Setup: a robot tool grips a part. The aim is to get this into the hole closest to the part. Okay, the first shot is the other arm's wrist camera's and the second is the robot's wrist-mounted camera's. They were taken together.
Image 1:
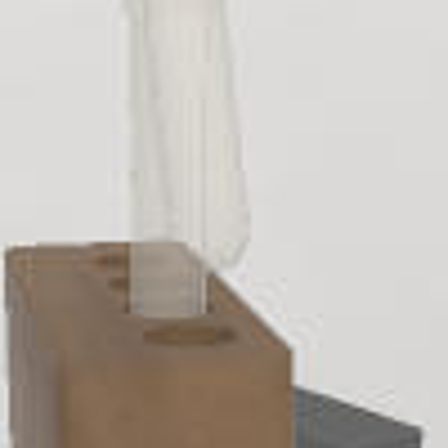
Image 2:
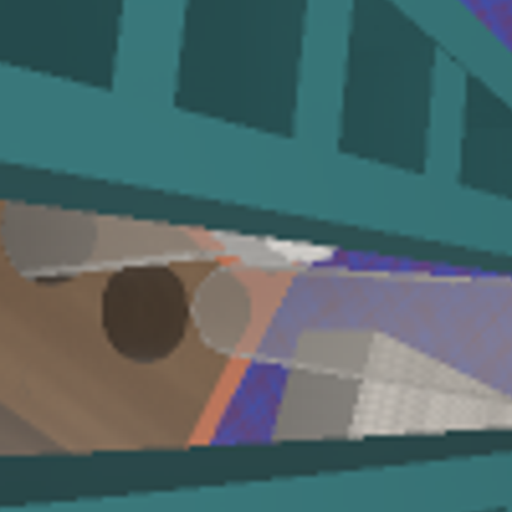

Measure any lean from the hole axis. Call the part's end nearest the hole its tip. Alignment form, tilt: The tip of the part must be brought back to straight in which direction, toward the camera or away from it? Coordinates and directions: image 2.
The tip must be brought back 5° toward the camera.

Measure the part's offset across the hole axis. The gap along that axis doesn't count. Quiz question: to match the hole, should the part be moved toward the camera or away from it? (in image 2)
Toward it

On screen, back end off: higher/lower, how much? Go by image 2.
Lower, 5°

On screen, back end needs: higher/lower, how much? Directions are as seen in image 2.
Higher, 5°
